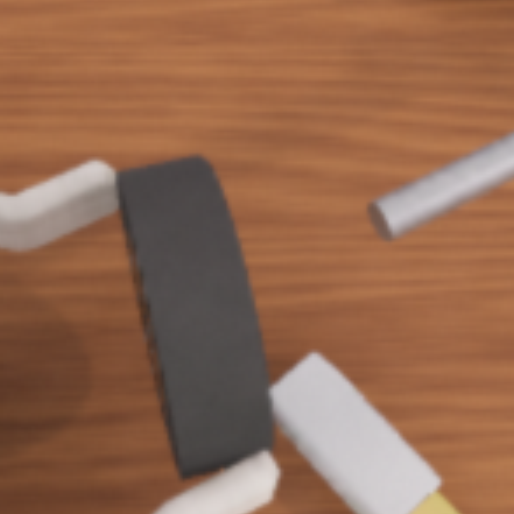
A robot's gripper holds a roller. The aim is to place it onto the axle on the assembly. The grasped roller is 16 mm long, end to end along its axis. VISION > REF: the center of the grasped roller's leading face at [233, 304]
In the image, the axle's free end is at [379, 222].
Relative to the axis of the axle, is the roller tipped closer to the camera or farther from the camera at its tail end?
farther
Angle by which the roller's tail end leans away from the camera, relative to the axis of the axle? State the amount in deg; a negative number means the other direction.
4.1
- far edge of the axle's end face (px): [372, 225]
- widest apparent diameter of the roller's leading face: 310 px
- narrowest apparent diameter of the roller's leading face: 38 px
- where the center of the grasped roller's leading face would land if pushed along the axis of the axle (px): [383, 229]
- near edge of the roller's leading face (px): [253, 291]
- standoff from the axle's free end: 31 mm
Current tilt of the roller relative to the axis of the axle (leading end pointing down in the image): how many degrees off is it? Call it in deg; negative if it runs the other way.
13.6
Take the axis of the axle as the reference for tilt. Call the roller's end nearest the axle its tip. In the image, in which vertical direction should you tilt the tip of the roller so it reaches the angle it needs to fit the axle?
Up
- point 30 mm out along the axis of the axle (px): [236, 293]
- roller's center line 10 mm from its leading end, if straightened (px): [183, 329]
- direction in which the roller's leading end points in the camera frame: [0.97, -0.20, 0.14]
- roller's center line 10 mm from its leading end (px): [178, 316]
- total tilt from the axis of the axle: 14.2°
